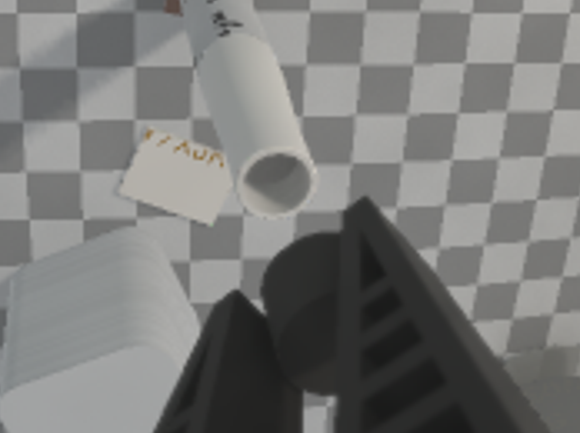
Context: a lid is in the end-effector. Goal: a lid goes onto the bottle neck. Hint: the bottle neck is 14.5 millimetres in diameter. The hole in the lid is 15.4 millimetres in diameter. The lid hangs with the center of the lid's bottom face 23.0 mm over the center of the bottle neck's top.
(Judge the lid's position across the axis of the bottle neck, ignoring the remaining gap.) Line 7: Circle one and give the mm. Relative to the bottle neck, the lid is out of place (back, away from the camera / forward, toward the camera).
Back, away from the camera, 6.0 mm
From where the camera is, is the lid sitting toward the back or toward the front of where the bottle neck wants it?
back
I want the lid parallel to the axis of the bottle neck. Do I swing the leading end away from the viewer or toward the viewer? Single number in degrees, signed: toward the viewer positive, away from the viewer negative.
-0.2
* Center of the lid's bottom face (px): x=323, y=284
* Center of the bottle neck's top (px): x=277, y=184
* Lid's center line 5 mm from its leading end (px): x=330, y=302
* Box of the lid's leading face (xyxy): [260, 229, 384, 334]
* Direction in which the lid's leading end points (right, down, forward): [-0.21, -0.39, 0.90]
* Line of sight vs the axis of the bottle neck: 30.5°
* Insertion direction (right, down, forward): [-0.21, -0.38, 0.90]
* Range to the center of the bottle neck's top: 16.6 cm
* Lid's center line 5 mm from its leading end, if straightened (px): x=330, y=302
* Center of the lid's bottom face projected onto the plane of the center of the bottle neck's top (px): x=295, y=209
